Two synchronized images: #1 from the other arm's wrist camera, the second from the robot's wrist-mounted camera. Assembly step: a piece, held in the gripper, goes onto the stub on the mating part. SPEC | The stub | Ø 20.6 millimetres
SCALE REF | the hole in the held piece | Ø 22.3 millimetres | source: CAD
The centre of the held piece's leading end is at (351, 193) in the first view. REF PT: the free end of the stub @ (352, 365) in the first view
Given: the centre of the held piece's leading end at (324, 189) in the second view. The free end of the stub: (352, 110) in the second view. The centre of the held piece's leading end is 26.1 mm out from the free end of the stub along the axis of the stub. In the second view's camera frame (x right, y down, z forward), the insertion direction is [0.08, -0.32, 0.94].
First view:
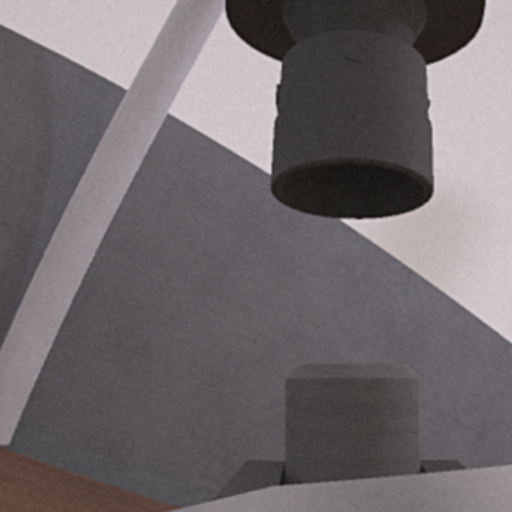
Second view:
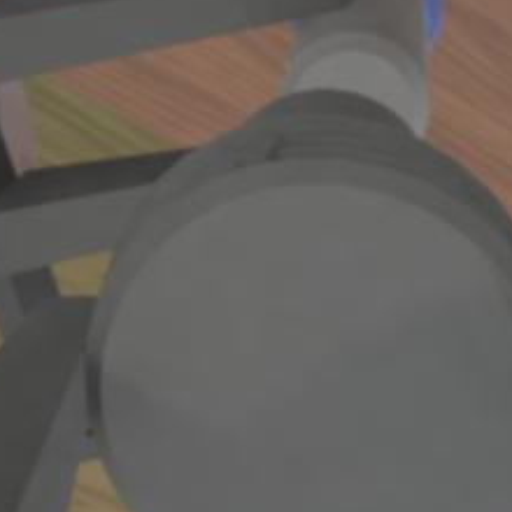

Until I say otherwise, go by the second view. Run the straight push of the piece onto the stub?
No. Tilt the piece's rear end 4 deg to the left, pivoting on its leading end. Shift the piece 2.0 mm to the right and 0.7 mm nearer to the camera. Then slide it straight on.
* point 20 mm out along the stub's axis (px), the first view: (352, 235)
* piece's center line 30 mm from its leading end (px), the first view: (354, 36)
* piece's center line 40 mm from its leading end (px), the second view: (326, 372)
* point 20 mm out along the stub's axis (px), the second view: (345, 166)
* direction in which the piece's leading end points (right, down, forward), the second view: [0.01, -0.33, 0.94]
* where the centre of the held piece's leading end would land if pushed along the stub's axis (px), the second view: (336, 113)
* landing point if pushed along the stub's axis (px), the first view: (352, 364)
